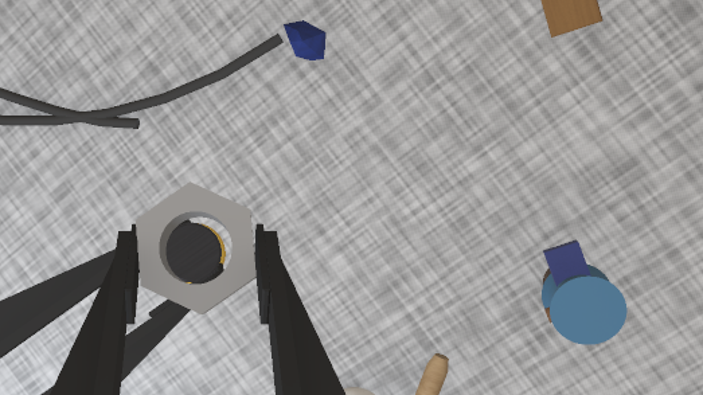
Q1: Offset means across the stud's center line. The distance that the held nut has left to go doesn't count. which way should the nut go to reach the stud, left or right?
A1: left

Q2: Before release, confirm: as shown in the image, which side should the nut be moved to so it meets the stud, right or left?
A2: Left

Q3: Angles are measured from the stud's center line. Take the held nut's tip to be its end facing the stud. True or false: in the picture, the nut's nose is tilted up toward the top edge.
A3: False

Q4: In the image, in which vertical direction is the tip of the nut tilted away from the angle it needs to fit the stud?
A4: Down

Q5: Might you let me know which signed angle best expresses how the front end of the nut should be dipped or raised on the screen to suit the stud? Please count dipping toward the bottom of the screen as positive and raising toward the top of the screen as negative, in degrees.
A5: -2.5°

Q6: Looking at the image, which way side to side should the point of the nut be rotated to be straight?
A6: Left

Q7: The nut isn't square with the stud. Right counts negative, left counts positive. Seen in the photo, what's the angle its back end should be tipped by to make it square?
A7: -3.0°

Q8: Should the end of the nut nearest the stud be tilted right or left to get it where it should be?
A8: left
